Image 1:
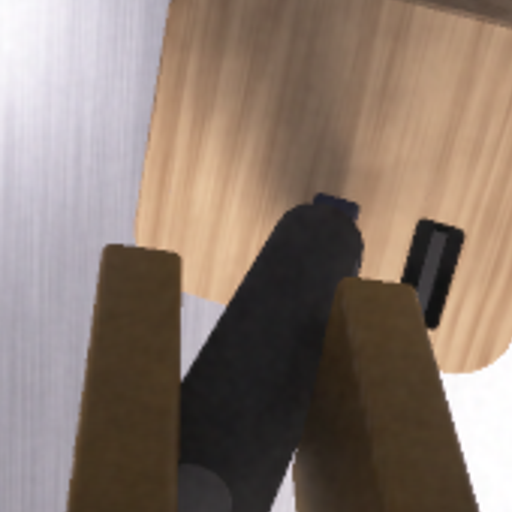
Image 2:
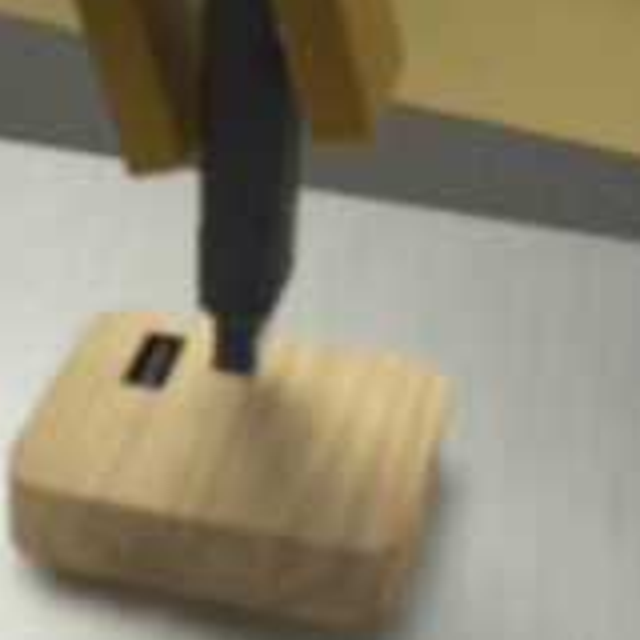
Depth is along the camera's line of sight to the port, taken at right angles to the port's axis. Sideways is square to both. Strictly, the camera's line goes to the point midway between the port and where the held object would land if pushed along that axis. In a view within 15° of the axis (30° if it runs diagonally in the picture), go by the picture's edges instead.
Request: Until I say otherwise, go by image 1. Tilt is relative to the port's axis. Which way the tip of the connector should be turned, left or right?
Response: It should be turned to the right.

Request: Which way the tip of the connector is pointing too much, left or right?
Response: It points too much to the left.

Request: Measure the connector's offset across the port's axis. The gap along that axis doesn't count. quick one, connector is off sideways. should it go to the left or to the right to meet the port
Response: to the right

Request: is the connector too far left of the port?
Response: yes

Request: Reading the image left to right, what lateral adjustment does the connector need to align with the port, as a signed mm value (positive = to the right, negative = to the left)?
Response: +11 mm
